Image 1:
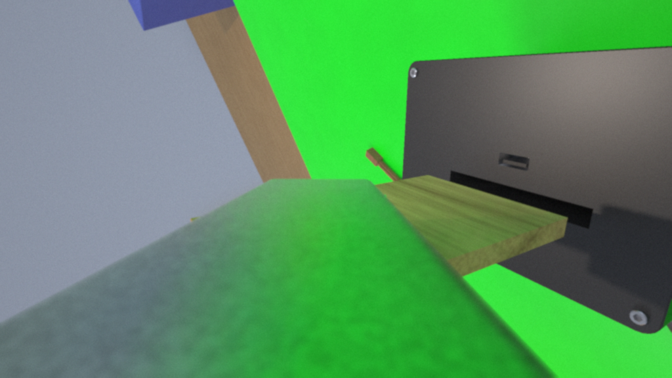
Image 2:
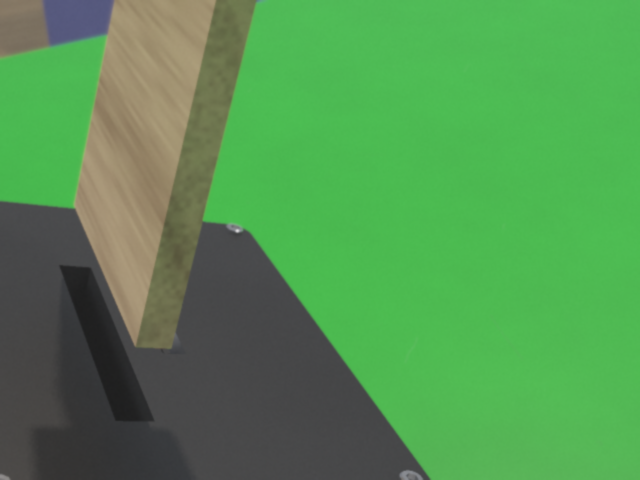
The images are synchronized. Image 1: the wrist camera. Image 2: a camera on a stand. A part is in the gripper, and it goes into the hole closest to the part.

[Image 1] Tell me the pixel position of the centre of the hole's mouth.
(508, 194)

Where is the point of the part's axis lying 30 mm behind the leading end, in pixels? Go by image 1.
(425, 215)

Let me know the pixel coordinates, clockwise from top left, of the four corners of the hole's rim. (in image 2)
(58, 264), (90, 267), (155, 421), (115, 421)

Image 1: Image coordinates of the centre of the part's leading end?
(484, 200)

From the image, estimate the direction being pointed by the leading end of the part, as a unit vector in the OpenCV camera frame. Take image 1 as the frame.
[0.86, -0.15, 0.49]

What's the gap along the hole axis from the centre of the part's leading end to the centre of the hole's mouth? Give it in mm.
14.5 mm

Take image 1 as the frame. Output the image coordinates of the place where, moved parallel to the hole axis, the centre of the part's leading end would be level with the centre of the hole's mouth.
(508, 194)

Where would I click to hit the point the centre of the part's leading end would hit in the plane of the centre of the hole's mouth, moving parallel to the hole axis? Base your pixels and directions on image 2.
(102, 334)

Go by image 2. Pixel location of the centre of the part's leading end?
(117, 269)

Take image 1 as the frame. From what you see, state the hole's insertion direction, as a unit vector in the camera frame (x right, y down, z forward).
[0.86, -0.15, 0.49]

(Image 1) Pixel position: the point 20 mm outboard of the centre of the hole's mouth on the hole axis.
(474, 203)

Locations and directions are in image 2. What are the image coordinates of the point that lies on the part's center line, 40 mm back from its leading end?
(160, 71)

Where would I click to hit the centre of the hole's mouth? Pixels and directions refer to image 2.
(101, 334)

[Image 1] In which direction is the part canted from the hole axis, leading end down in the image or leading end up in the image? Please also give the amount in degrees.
Up, 0.1°

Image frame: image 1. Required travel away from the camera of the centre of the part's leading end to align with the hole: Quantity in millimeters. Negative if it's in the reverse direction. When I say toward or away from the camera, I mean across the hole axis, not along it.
0.1
